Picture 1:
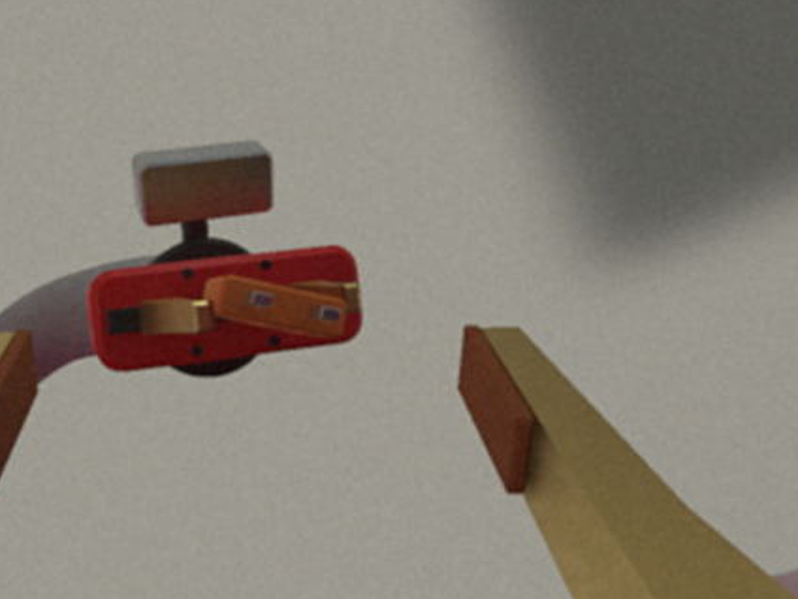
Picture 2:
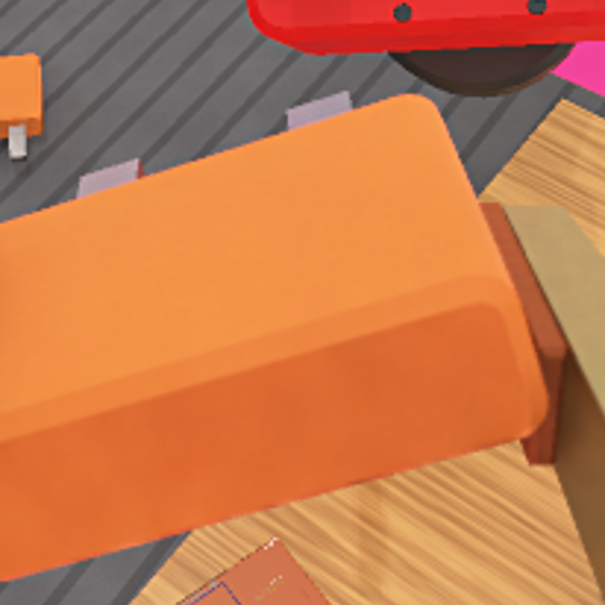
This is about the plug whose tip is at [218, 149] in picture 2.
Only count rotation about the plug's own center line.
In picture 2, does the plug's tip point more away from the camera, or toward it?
away
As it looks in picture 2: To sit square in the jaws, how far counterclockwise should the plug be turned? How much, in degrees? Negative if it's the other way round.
-19
